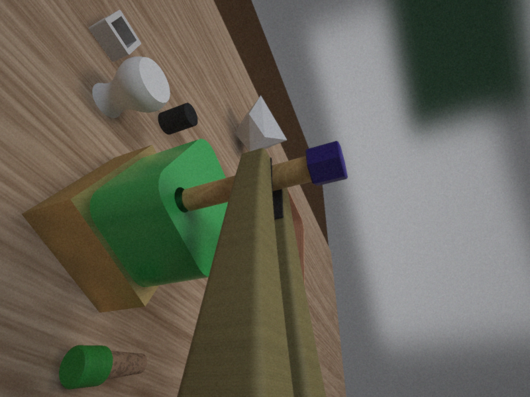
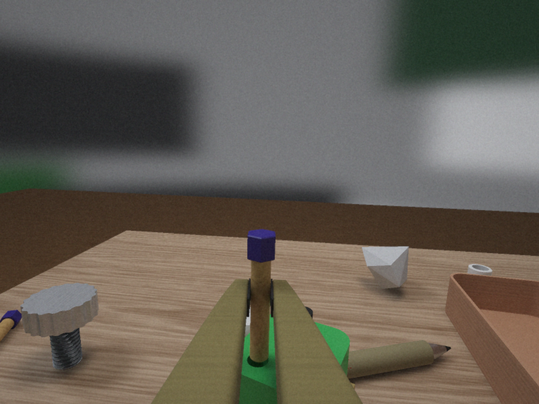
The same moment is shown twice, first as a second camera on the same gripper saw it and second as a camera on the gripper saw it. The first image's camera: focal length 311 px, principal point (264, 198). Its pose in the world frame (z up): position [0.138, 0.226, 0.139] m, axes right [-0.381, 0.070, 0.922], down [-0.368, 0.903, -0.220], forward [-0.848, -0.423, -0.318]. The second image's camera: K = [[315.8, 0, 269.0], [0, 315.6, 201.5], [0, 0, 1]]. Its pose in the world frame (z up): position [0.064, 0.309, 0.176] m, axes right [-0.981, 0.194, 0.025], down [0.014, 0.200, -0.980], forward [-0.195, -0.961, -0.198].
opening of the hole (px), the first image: (182, 199)
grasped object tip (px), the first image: (186, 200)
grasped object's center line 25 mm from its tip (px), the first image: (239, 186)
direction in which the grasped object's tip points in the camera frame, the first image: [-0.92, 0.22, 0.32]
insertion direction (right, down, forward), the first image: [-0.92, 0.22, 0.32]
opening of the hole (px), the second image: (257, 359)
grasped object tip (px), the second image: (259, 357)
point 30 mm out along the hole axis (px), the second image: (258, 306)
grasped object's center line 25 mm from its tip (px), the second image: (260, 313)
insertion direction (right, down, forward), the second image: [-0.03, 0.98, 0.20]
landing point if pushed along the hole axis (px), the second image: (259, 360)
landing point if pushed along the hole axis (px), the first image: (183, 201)
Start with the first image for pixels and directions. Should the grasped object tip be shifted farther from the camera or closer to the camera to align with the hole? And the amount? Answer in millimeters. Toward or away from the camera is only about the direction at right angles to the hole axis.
0 mm
